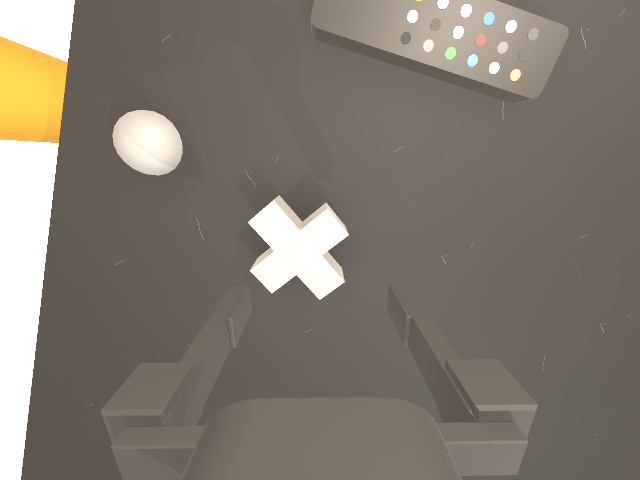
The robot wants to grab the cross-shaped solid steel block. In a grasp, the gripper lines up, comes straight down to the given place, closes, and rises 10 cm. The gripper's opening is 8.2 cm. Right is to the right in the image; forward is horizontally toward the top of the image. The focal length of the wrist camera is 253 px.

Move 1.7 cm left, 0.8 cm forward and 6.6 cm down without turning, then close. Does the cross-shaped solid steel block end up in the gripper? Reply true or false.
true

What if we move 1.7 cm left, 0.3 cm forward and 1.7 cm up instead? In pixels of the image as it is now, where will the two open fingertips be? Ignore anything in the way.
[210, 309] and [364, 307]

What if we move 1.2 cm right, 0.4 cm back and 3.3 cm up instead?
[260, 339] and [429, 337]
